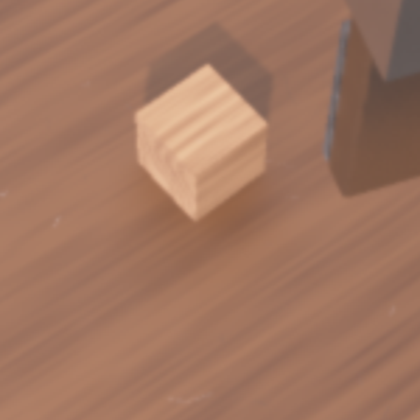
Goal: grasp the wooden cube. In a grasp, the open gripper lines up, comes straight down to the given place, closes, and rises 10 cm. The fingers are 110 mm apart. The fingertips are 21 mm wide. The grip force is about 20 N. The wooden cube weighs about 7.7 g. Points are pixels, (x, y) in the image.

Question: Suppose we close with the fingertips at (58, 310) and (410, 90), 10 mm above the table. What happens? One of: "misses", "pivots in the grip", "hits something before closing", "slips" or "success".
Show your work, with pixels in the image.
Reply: Way in: clear.
The fingers overlap it by 13 mm from their tips.
Width at the pads: 23 mm
Once gripped, the pads press on it head-on.
Weight: about 7.7 g
Center of mass: (201, 143), 11 mm horizontally from the middle of where it's gripped
The pads can hold that.
Answer: success
